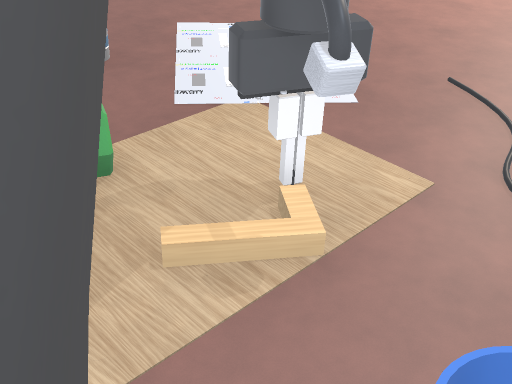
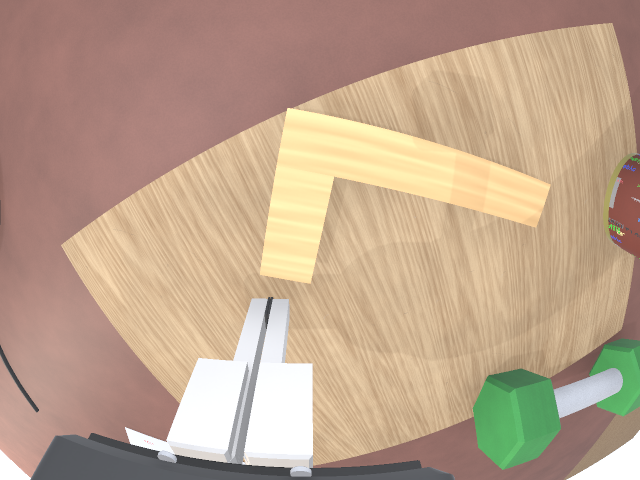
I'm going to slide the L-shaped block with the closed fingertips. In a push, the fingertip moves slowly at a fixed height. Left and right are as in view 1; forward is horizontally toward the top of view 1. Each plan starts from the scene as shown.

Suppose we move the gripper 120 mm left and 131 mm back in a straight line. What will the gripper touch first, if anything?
The L-shaped block

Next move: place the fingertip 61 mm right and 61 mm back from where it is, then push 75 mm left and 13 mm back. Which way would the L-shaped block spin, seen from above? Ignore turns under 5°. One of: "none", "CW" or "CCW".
none

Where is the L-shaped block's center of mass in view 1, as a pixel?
(258, 232)

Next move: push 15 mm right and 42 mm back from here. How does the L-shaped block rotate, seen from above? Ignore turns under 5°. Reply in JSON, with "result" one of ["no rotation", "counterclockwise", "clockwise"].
{"result": "clockwise"}

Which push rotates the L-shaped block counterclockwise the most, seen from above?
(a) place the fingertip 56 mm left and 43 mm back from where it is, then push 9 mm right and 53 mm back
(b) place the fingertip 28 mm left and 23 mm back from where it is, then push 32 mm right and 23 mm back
(a)

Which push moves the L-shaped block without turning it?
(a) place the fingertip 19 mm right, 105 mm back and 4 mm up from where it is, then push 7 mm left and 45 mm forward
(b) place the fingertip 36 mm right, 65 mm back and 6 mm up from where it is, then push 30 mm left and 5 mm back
(b)

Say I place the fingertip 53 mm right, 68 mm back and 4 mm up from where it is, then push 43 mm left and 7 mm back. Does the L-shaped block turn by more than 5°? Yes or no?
No

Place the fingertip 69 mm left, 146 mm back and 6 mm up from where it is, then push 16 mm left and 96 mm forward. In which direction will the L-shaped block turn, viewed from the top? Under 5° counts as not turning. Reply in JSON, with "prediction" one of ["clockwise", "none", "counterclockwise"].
{"prediction": "clockwise"}

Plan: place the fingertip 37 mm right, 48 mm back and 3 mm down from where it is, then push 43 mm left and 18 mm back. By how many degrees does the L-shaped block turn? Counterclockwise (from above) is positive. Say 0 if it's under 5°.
0

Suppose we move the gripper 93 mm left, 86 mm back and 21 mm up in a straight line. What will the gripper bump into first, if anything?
Nothing

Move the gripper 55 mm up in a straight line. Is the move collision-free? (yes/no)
yes

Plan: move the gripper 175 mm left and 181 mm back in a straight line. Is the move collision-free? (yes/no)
no
